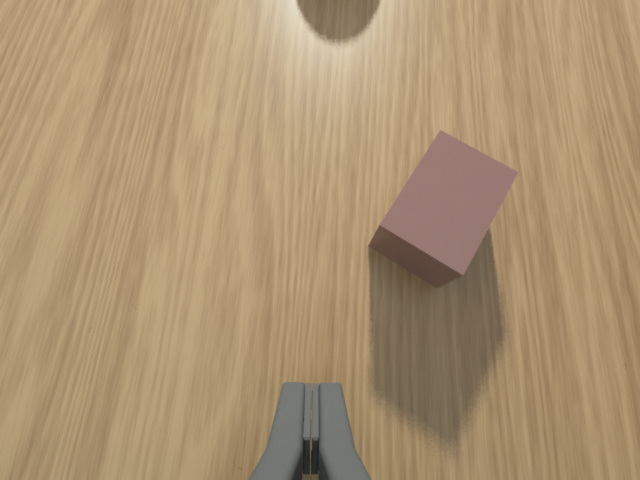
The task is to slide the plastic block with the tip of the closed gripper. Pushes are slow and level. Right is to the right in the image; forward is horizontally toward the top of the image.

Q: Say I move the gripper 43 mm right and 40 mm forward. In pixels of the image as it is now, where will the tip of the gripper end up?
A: [439, 268]

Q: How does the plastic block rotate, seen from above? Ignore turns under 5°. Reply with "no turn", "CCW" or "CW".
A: CCW
